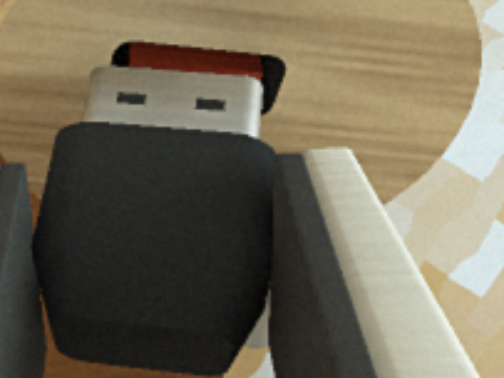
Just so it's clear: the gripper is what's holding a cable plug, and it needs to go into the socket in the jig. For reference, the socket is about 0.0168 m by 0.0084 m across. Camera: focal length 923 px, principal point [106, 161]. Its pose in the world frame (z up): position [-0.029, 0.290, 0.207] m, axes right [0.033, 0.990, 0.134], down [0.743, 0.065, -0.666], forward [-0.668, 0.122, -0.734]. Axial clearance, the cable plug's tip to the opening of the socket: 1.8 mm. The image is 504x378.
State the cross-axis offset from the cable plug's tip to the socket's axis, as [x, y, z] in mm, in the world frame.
[0.1, 1.9, 0.5]

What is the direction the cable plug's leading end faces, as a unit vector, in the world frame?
[-0.97, 0.16, 0.17]

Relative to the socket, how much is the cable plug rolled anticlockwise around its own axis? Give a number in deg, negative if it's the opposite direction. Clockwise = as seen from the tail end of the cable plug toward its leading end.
11

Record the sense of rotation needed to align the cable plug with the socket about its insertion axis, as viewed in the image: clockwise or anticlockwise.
clockwise

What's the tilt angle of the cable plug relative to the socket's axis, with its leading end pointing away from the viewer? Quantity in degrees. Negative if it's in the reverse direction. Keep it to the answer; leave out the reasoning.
-8

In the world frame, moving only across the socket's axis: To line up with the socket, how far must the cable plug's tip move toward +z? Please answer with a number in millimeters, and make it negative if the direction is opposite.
0

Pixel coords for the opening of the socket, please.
[195, 80]

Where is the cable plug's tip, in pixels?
[175, 95]

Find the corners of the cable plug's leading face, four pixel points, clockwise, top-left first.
[88, 62], [264, 75], [258, 126], [95, 113]

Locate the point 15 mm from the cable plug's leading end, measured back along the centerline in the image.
[156, 231]

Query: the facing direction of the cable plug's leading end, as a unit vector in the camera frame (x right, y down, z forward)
[0.15, -0.83, 0.54]

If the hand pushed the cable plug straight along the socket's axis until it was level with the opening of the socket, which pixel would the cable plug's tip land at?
[174, 82]
